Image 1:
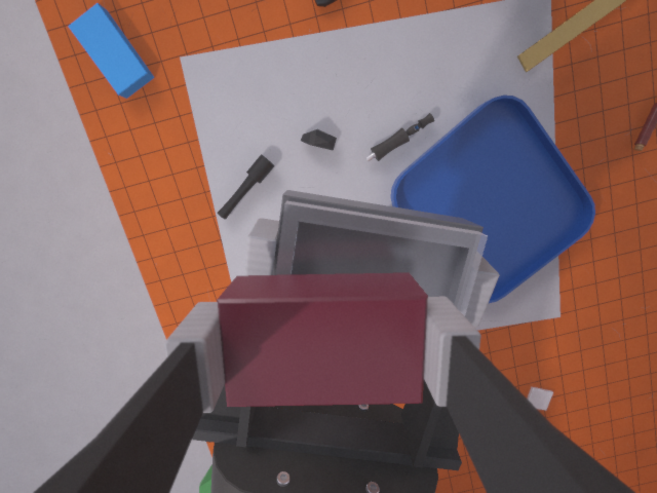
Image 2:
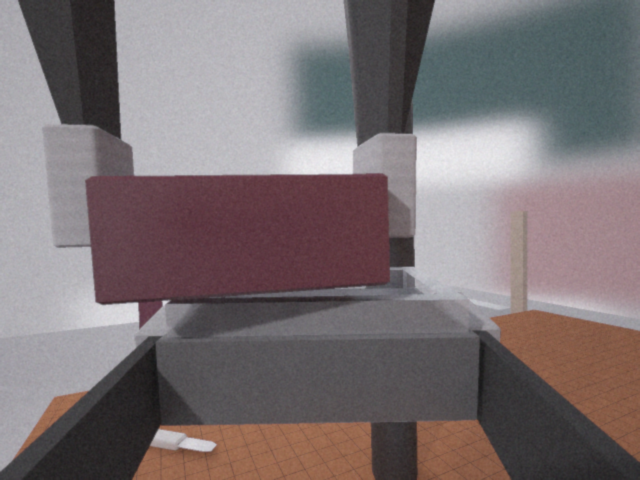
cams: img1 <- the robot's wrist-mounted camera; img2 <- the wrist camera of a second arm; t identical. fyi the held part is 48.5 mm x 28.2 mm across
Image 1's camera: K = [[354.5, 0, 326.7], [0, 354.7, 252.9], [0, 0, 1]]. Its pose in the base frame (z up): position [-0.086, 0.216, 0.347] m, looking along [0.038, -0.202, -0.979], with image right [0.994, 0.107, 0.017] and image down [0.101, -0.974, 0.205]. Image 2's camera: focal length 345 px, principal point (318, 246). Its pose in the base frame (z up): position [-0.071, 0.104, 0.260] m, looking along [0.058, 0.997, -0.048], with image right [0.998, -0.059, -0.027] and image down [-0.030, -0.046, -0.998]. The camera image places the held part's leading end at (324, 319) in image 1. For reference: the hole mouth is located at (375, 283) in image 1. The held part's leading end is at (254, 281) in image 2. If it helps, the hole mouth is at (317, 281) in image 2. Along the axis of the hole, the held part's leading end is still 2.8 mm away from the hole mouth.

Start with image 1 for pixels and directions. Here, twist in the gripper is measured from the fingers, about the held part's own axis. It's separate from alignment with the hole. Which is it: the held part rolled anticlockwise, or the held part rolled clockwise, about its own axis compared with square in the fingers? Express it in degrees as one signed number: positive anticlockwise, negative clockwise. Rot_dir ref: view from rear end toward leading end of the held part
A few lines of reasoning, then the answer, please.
Across its leading end, its midline runs from (243, 321) to (404, 318)
Square in the fingers, that would run from (243, 321) to (404, 318)
So it's rolled about 0°
Final answer: 0

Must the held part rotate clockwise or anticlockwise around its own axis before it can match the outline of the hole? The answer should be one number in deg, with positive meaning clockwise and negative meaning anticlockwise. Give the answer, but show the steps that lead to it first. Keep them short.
Across its leading end, its midline runs from (243, 321) to (404, 318)
Matched to the hole, that would run from (243, 307) to (402, 331)
So it's rolled about 10° anticlockwise
Final answer: +10

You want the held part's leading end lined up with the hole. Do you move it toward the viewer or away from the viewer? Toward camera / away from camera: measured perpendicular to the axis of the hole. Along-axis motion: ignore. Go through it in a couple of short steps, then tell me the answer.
Image 1: leading end at (324, 319), hole at (375, 283)
Image 2: leading end at (254, 281), hole at (317, 281)
Let g be the gap along the axis, d the offset away from image 1's camera, and s the offset to the right in image 1
s ≈ -16.8 mm
In image 1 it looks 4.0 mm out along the axis: 0.37 g + 0.91 d + 0.2 s = 4.0
In image 2 it looks 0.2 mm out along the axis: 0.98 g - 0.19 d + 0.07 s = 0.2
Solving: g = 2.8 mm, d = 7.0 mm
Final answer: Toward

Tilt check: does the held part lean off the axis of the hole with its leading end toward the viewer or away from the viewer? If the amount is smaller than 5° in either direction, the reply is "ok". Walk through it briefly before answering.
Leading end at (324, 319)
20 mm back along its center line: (323, 354)
If it were straight, that would be at (325, 356)
The difference has a component of 2.8 px toward the viewer
At about 3.75 px/mm, that's 2.8 / 3.75 = 0.7 mm
Its rear end leans asin(0.7 / 20) = 2° that way, so its leading end points away from the viewer
Final answer: ok

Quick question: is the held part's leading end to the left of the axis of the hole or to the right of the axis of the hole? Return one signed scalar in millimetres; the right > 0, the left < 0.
-16.8

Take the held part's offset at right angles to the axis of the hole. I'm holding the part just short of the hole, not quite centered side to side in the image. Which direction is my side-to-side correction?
Rightward.

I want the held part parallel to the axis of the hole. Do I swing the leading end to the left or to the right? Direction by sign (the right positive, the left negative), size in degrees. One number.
0
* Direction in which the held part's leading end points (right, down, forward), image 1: [0.00, -0.23, 0.97]
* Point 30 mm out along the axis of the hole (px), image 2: (315, 156)
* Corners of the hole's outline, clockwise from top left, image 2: (195, 298), (230, 272), (403, 269), (439, 294)
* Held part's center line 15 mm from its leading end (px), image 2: (250, 209)
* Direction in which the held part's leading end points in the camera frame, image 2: [0.04, 1.00, 0.07]
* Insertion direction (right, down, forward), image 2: [0.01, 0.99, 0.10]
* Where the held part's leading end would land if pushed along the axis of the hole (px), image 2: (254, 294)
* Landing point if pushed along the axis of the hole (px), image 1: (323, 315)
